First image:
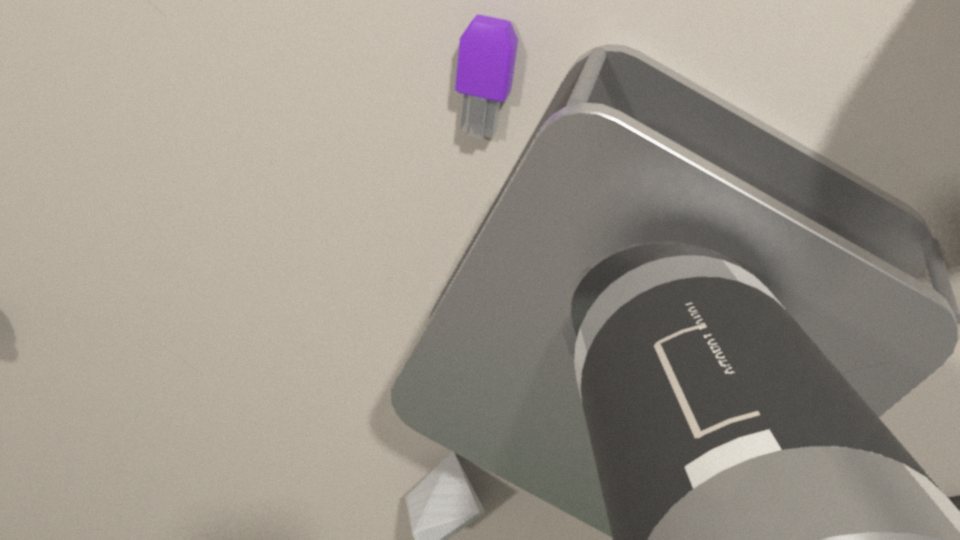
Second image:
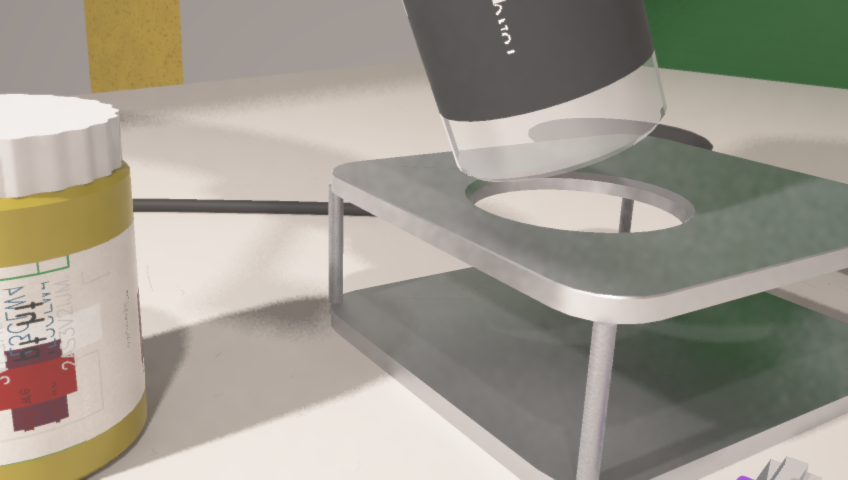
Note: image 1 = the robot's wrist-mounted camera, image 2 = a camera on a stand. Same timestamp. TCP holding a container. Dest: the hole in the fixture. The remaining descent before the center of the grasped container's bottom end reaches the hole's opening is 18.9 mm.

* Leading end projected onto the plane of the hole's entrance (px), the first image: (684, 313)
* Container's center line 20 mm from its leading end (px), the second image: (541, 71)
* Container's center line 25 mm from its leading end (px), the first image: (700, 394)
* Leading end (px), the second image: (560, 138)
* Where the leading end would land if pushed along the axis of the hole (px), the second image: (554, 201)
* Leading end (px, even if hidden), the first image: (679, 352)
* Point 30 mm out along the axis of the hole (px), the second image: (587, 97)
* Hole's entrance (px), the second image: (577, 197)

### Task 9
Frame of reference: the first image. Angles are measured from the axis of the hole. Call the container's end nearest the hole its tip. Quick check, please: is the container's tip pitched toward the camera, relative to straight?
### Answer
No

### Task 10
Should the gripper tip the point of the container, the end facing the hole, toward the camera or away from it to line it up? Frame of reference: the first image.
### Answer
Toward the camera

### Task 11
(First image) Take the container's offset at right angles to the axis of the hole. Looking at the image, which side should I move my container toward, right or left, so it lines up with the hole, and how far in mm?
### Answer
Left, 4.0 mm
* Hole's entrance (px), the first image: (668, 333)

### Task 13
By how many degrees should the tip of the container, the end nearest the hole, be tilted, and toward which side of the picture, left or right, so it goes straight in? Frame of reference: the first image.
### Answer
15.2° to the right

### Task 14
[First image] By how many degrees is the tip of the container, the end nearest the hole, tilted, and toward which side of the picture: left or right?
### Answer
15.2° to the left
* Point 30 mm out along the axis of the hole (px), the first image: (658, 397)

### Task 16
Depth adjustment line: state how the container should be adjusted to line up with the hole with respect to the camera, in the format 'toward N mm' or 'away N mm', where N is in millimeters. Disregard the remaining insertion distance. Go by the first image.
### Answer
away 8.4 mm

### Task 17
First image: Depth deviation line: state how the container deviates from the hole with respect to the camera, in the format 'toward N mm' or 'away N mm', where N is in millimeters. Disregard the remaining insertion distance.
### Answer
toward 8.4 mm
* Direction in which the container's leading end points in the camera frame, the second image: [0.31, 0.88, 0.37]
